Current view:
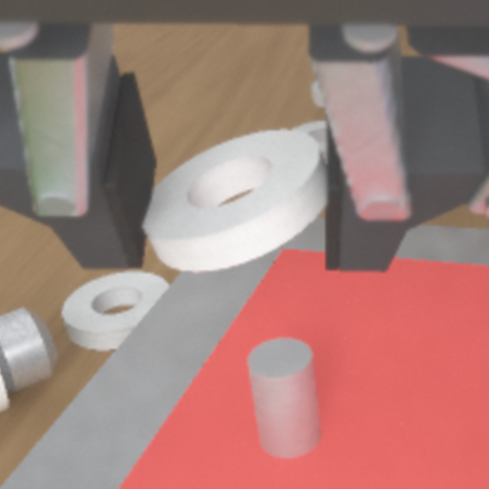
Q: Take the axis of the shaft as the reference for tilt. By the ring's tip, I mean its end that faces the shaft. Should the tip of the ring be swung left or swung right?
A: It should be swung left.
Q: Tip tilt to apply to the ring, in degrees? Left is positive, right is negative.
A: +15°
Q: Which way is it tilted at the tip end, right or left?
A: right
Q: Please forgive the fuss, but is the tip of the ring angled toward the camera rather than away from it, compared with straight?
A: No
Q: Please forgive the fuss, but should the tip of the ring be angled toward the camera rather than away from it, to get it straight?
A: Yes
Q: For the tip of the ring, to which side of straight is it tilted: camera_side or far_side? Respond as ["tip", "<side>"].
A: ["tip", "far_side"]
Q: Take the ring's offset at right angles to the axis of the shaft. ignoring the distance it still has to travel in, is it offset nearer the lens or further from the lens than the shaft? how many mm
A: further from the lens, 5.2 mm
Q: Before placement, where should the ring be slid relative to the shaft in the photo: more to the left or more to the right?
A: It should be slid more to the right.
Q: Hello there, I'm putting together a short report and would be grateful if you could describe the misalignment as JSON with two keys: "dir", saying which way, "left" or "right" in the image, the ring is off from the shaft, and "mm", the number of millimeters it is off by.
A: {"dir": "left", "mm": 2.4}
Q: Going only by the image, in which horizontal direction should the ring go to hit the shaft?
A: Rightward
